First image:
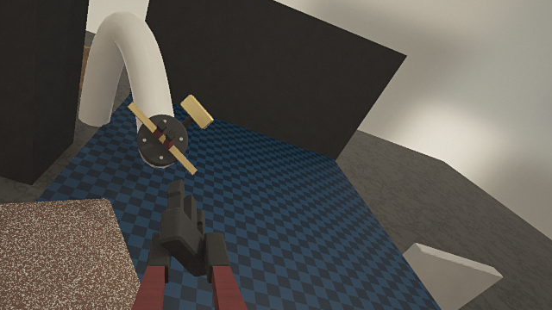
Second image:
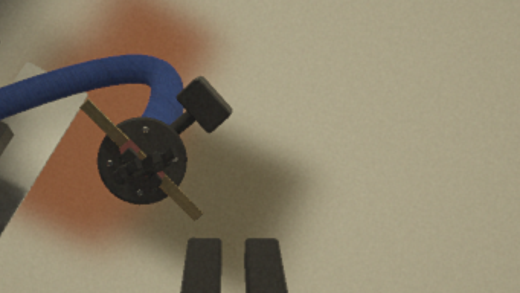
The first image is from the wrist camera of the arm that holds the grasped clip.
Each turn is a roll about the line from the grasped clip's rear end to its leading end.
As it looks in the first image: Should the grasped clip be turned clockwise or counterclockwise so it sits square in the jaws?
Clockwise
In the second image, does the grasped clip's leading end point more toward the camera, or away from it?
Toward
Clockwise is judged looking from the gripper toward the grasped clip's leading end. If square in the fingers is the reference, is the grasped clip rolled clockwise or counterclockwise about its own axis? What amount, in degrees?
Counterclockwise, 25 deg
